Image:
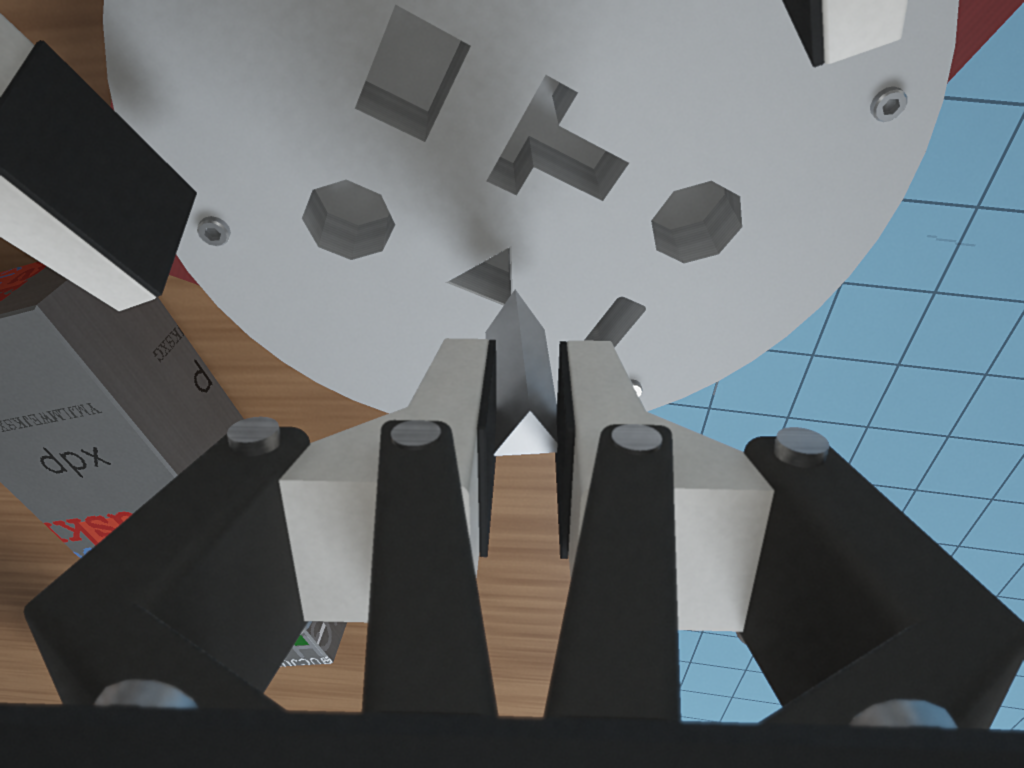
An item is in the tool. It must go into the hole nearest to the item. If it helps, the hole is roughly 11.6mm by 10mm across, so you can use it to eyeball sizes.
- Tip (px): [515, 317]
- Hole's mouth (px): [489, 280]
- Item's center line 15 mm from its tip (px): [522, 384]
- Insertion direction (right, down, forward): [-0.05, -0.69, 0.72]
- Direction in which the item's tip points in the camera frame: [-0.07, -0.69, 0.72]
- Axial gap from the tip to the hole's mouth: 7 mm
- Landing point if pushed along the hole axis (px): [512, 288]
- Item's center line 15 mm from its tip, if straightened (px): [520, 384]
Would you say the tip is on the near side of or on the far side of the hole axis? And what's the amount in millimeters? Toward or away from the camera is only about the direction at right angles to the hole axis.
2 mm to the far side
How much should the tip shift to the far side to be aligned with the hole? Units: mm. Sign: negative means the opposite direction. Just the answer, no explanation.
-2
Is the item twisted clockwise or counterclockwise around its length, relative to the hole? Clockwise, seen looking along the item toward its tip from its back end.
Counterclockwise
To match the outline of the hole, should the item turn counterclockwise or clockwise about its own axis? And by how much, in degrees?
29 degrees clockwise
